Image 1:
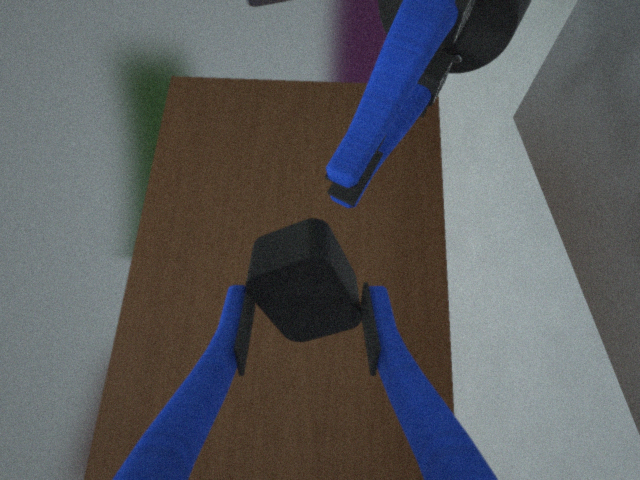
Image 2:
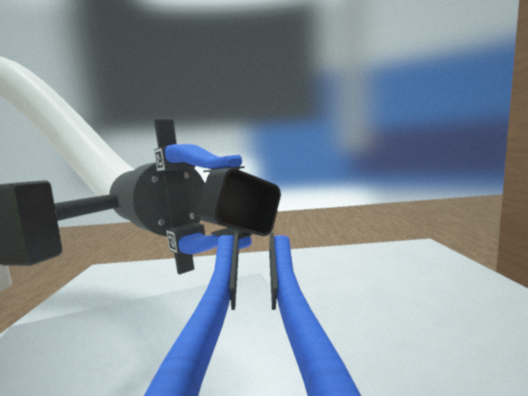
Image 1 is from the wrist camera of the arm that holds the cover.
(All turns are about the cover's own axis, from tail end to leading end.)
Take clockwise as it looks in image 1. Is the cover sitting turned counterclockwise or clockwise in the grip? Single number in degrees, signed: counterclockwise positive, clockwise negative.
+25
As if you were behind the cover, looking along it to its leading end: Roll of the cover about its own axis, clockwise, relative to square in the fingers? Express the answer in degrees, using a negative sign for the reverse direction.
-25
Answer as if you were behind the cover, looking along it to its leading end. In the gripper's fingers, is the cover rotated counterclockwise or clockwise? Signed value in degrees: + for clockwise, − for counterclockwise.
-25
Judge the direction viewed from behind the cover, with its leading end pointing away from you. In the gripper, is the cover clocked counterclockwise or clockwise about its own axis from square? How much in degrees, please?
counterclockwise, 25°
